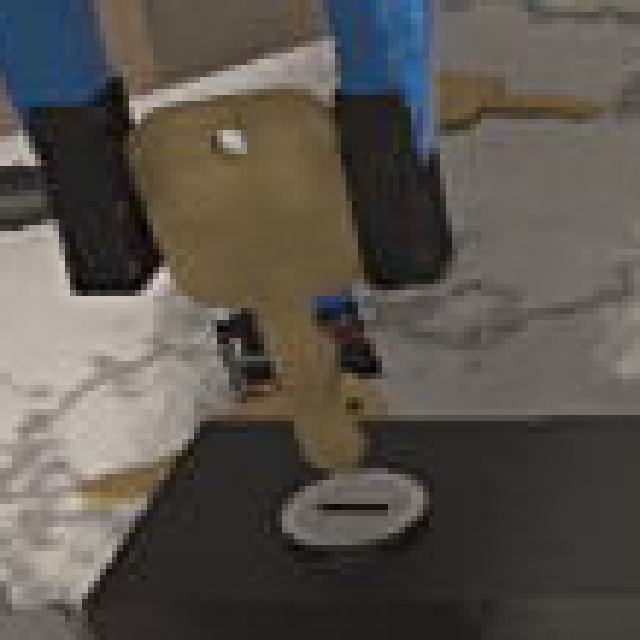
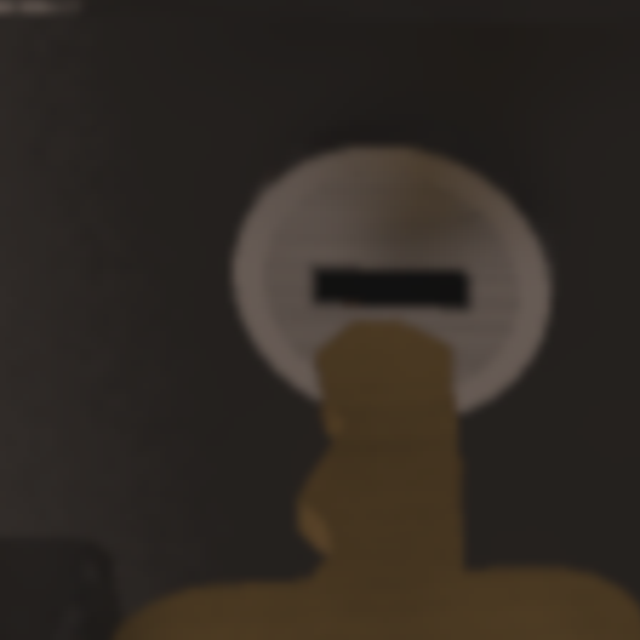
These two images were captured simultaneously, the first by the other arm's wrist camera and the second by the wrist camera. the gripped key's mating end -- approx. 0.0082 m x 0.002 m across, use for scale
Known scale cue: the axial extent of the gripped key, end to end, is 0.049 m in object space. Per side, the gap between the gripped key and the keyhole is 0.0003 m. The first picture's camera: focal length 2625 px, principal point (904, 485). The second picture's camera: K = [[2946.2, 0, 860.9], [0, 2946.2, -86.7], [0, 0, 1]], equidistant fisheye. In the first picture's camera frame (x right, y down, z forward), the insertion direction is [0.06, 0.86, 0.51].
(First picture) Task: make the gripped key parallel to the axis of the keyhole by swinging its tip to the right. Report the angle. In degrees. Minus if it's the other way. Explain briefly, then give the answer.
Tip at (347, 472)
30 mm back along its center line: (269, 249)
If it were straight, that would be at (302, 246)
The difference has a component of 32.7 px to the left
At about 8.86 px/mm, that's 32.7 / 8.86 = 3.7 mm
Its tail end leans asin(3.7 / 30) = 7° that way, so its tip points to the right
Final answer: -7
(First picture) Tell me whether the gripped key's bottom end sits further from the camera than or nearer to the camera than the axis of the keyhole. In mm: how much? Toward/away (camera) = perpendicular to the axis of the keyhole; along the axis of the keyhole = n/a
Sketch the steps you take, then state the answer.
The first picture: tip at (347, 472), keyhole at (353, 508)
The second picture: tip at (375, 335), keyhole at (390, 287)
Let g be the gap along the axis, d the offset away from the first picture's camera, and s the offset to the right in the first picture
s ≈ 0.2 mm
In the first picture it looks 4.3 mm out along the axis: 0.87 g + 0.49 d = 4.3
In the second picture it looks -0.2 mm across the axis (right is positive): 0.6 d - 0.8 s = -0.2
Solving: g = 5.0 mm, d = -0.1 mm
Final answer: 0.1 mm nearer
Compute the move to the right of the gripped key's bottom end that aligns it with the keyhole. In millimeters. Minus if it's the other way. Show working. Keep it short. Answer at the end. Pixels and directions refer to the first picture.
Tip at (347, 472), keyhole at (353, 508)
Gap along the axis ≈ 5.0 mm
Pushed straight in, it lands at (354, 508)
Its miss has a component of 1.3 px to the right
Scale that way ≈ 8.36 px/mm
Offset = 1.3 / 8.36 = 0.2 mm
Final answer: -0.2
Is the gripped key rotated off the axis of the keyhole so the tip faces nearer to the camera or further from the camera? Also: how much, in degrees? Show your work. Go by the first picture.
If it were straight, the gripped key would be seen about 61° from end-on
It's seen about 64° from end-on
Its tail end leans 64 - 61 = 3° further from the camera, so its tip points nearer to the camera
Final answer: 3° nearer
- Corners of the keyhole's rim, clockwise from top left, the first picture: (321, 502), (391, 502), (385, 513), (315, 514)
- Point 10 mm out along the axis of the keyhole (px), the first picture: (339, 436)
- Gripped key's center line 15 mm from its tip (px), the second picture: (376, 493)
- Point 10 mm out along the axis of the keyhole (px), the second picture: (366, 384)
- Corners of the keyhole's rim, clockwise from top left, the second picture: (309, 265), (469, 269), (471, 310), (312, 305)
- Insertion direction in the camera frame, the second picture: [-0.01, -0.39, 0.92]
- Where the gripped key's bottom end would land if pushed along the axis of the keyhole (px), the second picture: (387, 287)
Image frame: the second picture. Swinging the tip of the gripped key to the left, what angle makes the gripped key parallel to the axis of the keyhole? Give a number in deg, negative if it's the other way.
-7
